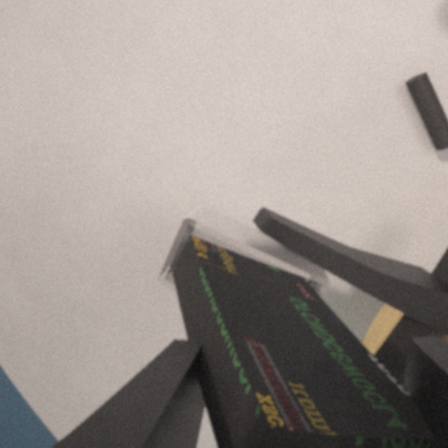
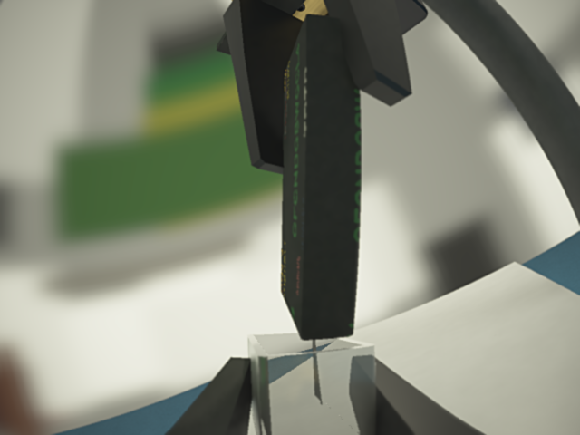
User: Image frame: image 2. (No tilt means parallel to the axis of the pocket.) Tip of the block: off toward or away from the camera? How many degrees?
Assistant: Away, 19°
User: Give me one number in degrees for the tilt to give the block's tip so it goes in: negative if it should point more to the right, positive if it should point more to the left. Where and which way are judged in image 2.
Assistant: -5°
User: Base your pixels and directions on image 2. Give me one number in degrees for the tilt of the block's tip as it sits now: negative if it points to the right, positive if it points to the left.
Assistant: +5°
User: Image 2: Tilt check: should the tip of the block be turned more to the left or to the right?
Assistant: right
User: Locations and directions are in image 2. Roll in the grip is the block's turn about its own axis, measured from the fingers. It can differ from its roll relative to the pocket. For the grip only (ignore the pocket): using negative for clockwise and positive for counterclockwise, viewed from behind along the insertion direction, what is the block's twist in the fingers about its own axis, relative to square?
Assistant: -27°
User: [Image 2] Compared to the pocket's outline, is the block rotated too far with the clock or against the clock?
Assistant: with
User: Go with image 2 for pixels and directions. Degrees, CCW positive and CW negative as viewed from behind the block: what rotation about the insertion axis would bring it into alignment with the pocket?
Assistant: 2°
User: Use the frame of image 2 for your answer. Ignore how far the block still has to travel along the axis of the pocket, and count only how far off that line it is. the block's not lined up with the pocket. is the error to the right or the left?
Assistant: to the right
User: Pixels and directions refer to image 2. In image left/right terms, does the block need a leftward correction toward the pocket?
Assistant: Yes
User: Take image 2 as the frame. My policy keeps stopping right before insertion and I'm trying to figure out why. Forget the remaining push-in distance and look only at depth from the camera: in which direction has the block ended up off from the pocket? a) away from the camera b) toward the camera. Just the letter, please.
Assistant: a
